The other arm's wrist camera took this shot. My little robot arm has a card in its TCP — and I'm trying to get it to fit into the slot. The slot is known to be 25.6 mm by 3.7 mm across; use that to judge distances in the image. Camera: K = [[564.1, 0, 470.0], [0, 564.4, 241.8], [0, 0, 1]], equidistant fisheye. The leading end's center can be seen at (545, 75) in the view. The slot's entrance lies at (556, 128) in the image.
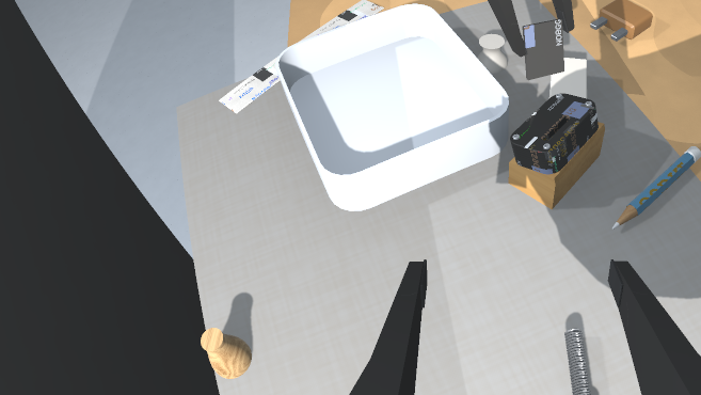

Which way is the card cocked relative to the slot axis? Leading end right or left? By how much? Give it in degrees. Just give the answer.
left, 8 degrees
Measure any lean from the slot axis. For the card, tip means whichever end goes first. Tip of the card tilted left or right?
Left
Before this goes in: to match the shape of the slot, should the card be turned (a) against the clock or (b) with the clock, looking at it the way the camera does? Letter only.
a
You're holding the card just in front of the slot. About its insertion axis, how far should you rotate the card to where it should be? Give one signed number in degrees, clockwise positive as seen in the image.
-25°
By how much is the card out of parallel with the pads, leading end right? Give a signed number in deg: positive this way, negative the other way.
-16
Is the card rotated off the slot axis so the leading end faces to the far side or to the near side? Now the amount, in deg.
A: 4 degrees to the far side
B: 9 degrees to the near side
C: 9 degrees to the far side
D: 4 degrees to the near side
B
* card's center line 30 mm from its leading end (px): (542, 25)
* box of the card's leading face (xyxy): [526, 70, 564, 80]
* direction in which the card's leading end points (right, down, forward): [0.11, 0.78, 0.62]
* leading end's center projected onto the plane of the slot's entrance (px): (556, 127)
